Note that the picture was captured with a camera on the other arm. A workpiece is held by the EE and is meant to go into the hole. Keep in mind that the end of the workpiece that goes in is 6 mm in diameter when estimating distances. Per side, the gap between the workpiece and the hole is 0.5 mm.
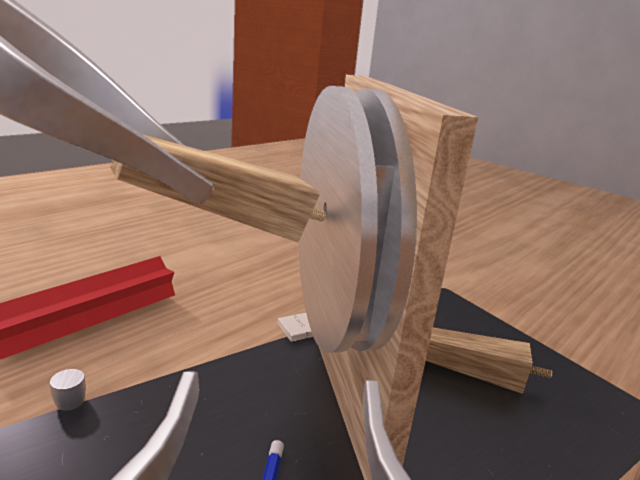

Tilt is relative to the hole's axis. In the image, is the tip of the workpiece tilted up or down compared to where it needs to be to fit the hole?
down
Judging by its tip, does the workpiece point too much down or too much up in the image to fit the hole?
down
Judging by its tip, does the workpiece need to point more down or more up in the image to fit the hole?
up
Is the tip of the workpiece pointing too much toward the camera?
No
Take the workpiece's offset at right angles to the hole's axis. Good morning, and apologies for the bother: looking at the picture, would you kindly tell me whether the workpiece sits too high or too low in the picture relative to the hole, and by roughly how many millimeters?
Too low, by 4 mm
